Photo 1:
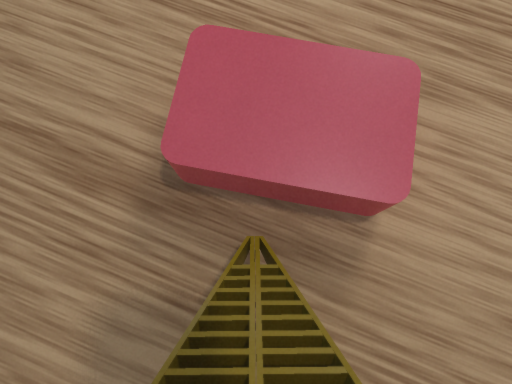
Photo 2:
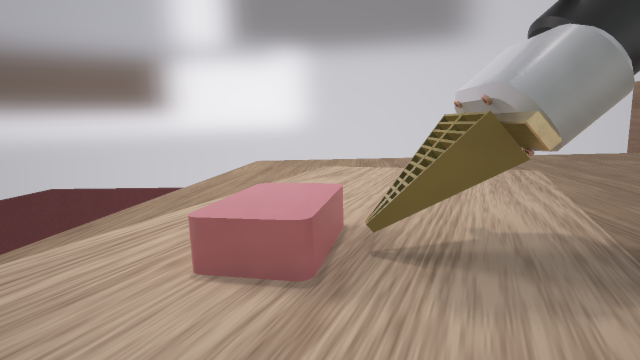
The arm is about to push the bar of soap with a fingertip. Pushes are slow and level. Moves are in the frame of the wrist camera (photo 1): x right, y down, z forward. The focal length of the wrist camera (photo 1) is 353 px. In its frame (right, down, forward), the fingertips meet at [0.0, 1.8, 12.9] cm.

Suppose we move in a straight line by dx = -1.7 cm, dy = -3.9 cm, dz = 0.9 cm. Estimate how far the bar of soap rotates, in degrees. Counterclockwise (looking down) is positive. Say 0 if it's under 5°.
-20
